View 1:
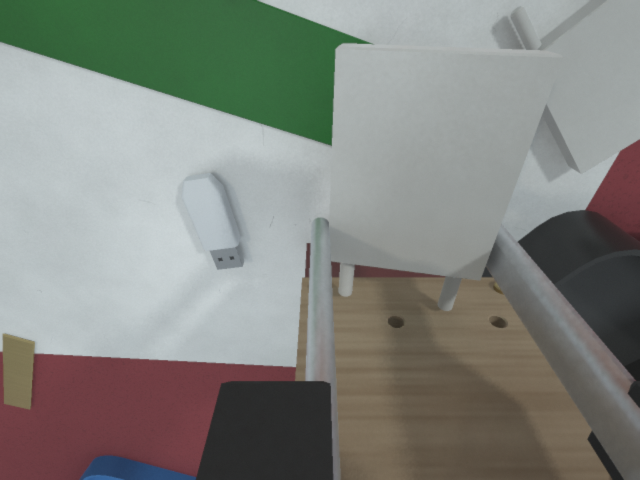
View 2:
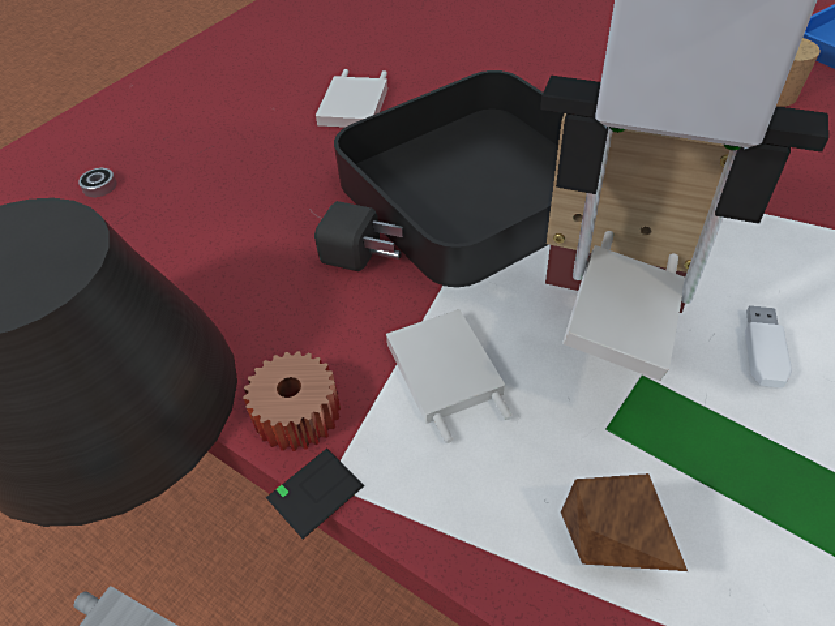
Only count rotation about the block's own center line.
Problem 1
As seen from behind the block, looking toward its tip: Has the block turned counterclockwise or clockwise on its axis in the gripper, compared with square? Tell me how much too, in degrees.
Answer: clockwise, 11°
